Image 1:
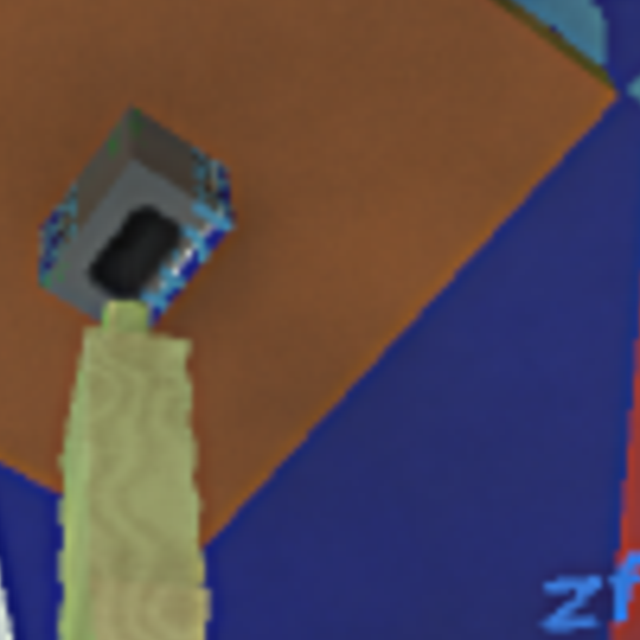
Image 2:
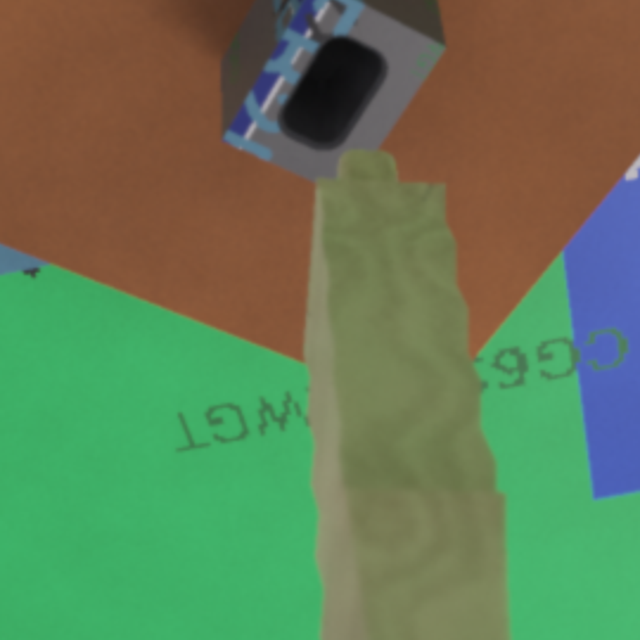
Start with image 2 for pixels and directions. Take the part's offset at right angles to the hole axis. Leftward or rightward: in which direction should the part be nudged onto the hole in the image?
Leftward
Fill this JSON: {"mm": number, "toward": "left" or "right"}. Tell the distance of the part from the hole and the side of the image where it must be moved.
{"mm": 2.0, "toward": "left"}
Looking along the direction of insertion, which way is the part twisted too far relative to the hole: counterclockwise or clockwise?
counterclockwise
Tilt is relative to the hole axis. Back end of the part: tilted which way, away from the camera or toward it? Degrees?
Toward the camera, 4°
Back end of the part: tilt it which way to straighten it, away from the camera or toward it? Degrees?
Away from the camera, 4°
